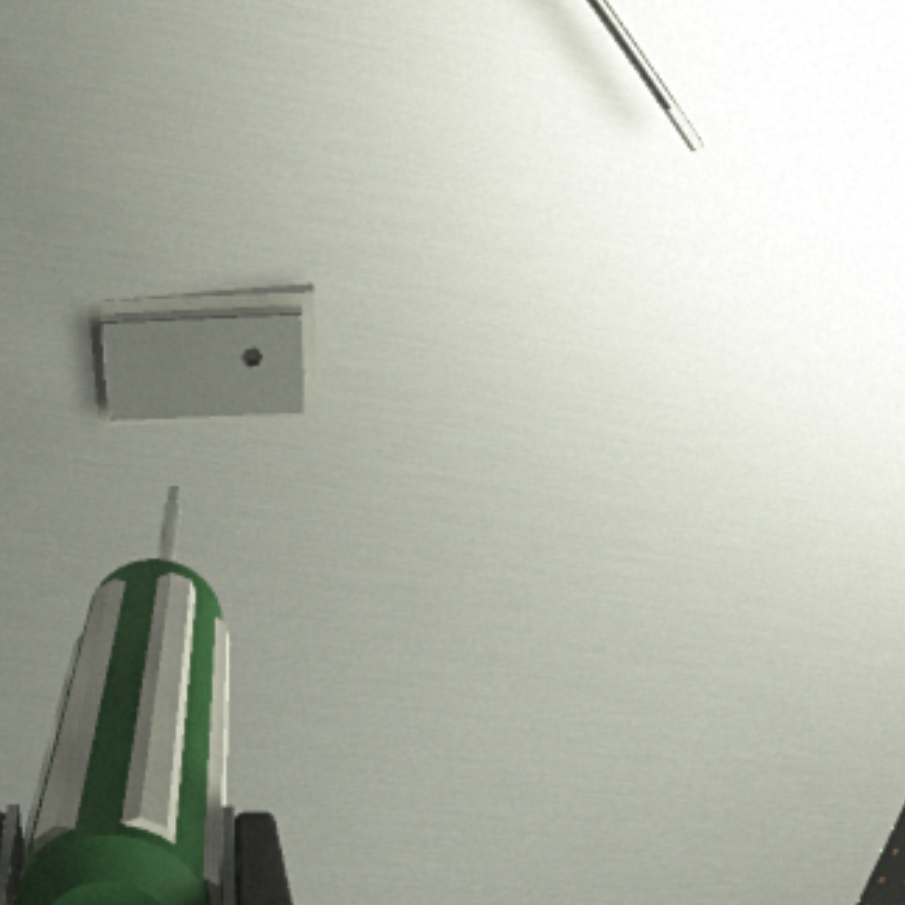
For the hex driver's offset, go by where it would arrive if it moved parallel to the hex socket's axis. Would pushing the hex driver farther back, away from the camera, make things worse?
Yes
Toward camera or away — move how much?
16.7 mm toward the camera.
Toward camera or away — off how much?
16.7 mm away from the camera.
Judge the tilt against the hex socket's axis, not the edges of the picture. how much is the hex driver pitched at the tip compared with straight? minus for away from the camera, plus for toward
-7°
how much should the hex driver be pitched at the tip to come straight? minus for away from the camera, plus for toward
+7°
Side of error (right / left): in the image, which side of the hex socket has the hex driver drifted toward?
Left
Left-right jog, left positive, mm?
-13.1 mm
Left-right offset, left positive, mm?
13.1 mm
